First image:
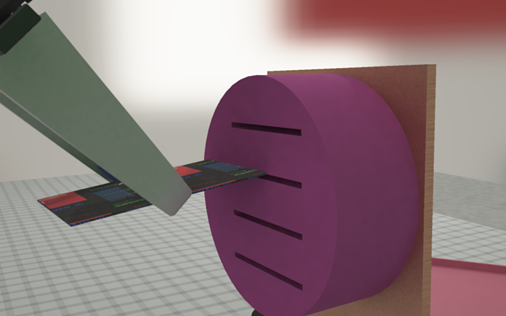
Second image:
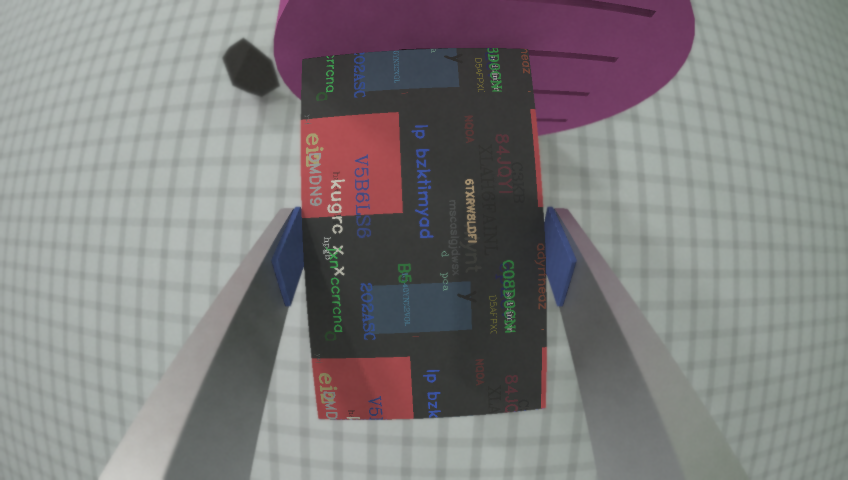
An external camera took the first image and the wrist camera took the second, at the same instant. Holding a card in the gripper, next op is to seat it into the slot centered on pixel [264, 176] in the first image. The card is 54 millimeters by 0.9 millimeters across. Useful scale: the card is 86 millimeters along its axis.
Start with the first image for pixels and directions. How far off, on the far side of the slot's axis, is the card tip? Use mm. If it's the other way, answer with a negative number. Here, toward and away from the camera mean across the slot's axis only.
23
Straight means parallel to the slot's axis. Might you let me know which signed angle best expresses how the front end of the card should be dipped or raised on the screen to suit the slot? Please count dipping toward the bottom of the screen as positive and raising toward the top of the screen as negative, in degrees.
+7°
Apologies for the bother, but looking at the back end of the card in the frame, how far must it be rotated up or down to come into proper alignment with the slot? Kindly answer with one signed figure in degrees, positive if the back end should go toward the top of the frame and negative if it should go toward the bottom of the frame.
+7°
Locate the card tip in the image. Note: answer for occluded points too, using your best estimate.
(235,166)
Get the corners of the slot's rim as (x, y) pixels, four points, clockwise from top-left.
(232,166), (301,182), (301,189), (232,171)
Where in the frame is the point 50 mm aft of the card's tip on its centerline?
(136,190)
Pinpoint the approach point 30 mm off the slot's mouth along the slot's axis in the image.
(203,184)
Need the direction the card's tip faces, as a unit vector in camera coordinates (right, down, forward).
[0.83, -0.21, 0.51]
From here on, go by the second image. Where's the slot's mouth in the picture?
(514,52)
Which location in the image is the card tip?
(415,49)
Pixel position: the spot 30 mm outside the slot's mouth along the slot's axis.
(527,167)
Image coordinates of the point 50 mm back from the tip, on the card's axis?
(425,264)
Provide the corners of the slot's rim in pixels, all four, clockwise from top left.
(399,49), (618,57), (614,62), (399,55)
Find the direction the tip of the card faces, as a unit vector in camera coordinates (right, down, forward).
[-0.05, -1.00, 0.00]
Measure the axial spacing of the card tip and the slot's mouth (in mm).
1 mm
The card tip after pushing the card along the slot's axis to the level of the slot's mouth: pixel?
(415,47)
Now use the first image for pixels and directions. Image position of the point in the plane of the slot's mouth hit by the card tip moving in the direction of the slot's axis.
(236,165)
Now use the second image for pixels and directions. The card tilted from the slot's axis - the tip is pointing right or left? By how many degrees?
0°
